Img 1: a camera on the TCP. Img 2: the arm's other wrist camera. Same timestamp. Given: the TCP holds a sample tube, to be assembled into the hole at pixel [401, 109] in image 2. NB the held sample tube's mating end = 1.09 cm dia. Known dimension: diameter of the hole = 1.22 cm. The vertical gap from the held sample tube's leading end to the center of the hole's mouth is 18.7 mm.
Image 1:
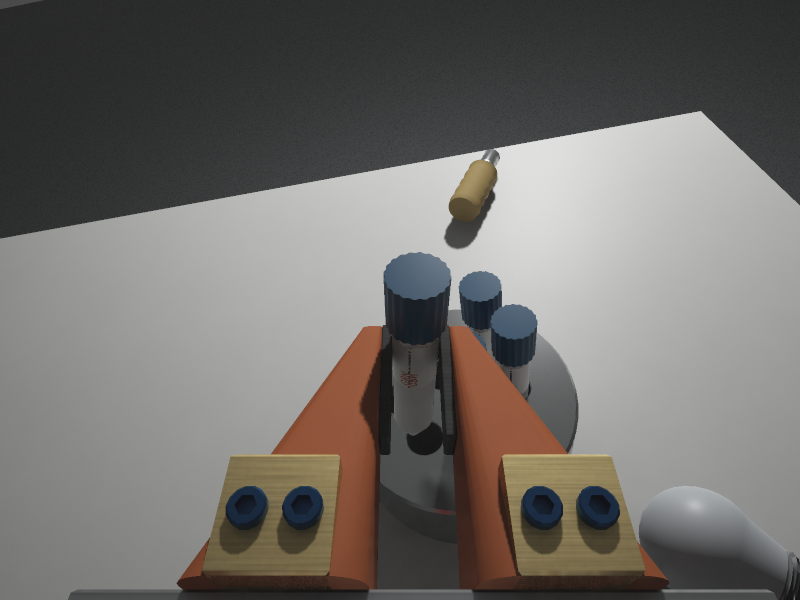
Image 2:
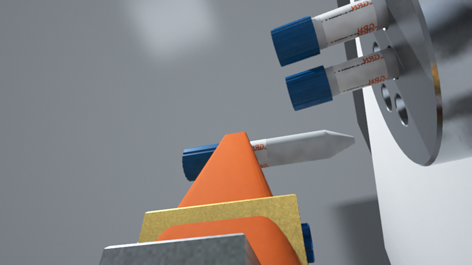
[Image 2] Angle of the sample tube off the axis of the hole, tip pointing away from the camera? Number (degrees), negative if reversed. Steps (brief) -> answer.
Tip at [354, 140]
50 mm back along its center line: [224, 159]
If it were straight, that would be at [230, 170]
The difference has a component of 4.6 px toward the camera
At about 0.82 px/mm, that's 4.6 / 0.82 = 5.6 mm
Its tail end leans asin(5.6 / 50) = 6° that way, so its tip points away from the camera
=> 6

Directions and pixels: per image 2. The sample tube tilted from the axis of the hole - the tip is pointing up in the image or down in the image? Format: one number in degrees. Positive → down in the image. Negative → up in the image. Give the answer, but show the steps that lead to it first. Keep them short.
Tip at [354, 140]
50 mm back along its center line: [224, 159]
If it were straight, that would be at [230, 170]
The difference has a component of 12.1 px up in the image
At about 2.45 px/mm, that's 12.1 / 2.45 = 4.9 mm
Its tail end leans asin(4.9 / 50) = 6° that way, so its tip points down in the image
=> 6

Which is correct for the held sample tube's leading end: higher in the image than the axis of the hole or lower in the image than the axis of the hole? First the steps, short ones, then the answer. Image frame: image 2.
Tip at [354, 140], hole at [401, 109]
Gap along the axis ≈ 18.7 mm
Pushed straight in, it lands at [409, 126]
Its miss has a component of 18.3 px down in the image
Scale that way ≈ 2.79 px/mm
Offset = 18.3 / 2.79 = 6.6 mm
=> lower

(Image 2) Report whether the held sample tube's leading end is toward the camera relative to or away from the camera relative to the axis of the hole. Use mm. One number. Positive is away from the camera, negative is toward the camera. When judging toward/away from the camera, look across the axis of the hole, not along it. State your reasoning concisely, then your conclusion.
Image 2: tip at [354, 140], hole at [401, 109]
Image 1: tip at [413, 431], hole at [424, 437]
Let g be the gap along the axis, d the offset away from image 2's camera, and s the offset downward in image 2
s ≈ 6.5 mm
In image 2 it looks 17.3 mm out along the axis: 0.97 g + 0.23 d - 0.01 s = 17.3
In image 1 it looks -2.9 mm across the axis (right is positive): -0.63 d - 0.78 s = -2.9
Solving: g = 18.7 mm, d = -3.4 mm
=> -3.4
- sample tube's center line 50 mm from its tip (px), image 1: [416, 323]
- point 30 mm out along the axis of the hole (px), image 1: [412, 389]
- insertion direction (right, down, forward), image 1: [0.15, 0.66, 0.73]
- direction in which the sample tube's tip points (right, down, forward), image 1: [0.00, 0.67, 0.74]
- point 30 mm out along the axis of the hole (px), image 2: [318, 131]
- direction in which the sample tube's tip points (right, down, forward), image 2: [0.97, -0.16, -0.18]
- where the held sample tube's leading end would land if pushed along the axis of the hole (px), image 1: [421, 458]
